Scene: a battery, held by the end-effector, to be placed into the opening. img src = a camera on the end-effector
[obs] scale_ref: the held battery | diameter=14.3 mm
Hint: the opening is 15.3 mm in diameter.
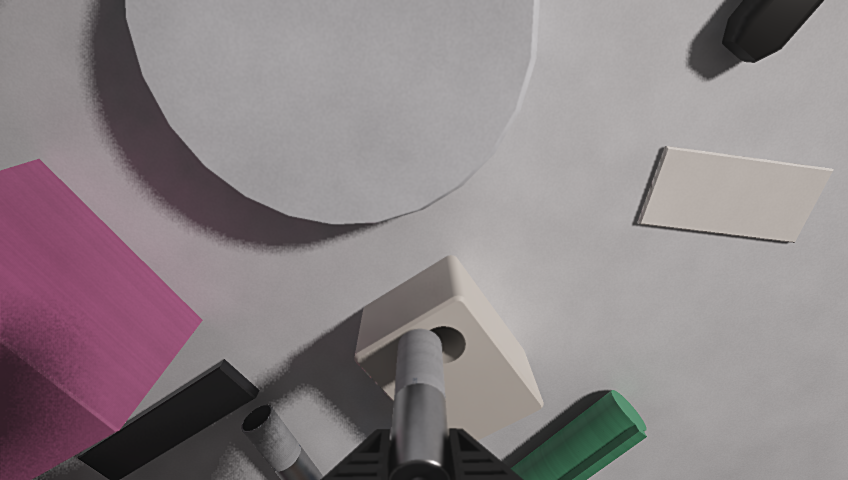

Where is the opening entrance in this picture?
(442, 345)

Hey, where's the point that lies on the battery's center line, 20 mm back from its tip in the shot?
(419, 389)

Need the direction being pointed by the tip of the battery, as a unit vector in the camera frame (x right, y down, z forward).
[-0.01, -0.39, 0.92]

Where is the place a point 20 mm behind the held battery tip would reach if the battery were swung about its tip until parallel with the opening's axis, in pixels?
(421, 390)

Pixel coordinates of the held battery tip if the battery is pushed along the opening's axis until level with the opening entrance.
(419, 345)

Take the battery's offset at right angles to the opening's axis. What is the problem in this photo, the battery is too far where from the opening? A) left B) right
A

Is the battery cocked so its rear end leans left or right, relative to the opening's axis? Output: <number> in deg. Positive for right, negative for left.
-1

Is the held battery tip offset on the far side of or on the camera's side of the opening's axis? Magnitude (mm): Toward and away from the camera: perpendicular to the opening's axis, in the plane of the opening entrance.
0.5 mm to the camera's side

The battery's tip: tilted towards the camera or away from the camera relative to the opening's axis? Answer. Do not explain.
Away

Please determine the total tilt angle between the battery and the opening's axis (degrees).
2
